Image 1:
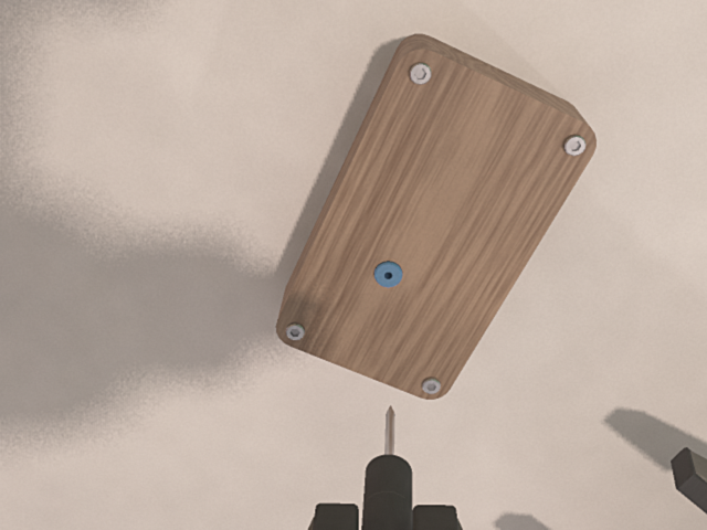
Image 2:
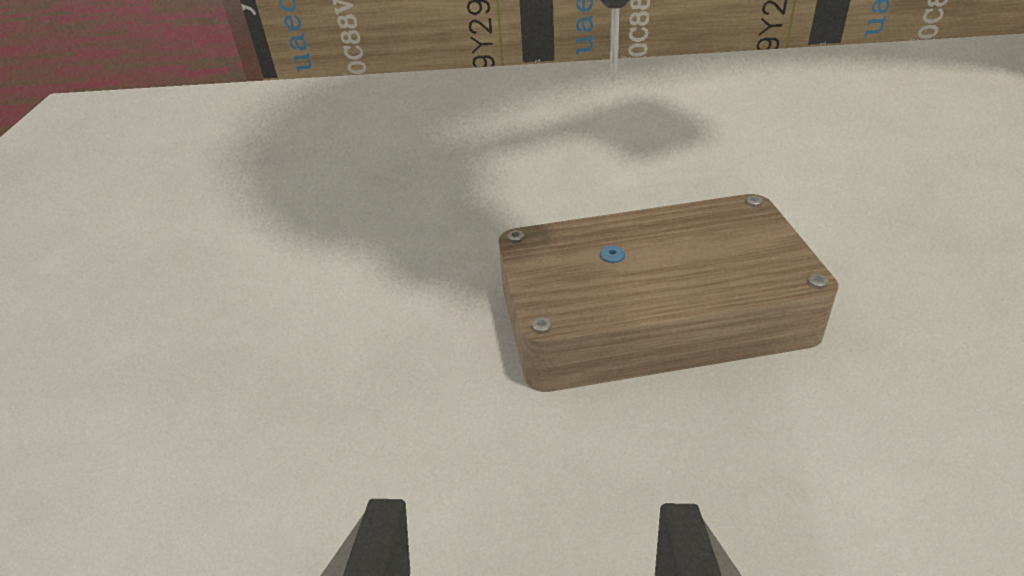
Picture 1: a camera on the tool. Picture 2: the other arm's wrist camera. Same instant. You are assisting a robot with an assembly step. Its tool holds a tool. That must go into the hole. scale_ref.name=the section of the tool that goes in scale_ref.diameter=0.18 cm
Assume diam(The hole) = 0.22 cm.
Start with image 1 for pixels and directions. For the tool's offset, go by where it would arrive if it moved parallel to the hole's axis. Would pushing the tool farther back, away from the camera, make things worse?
Yes
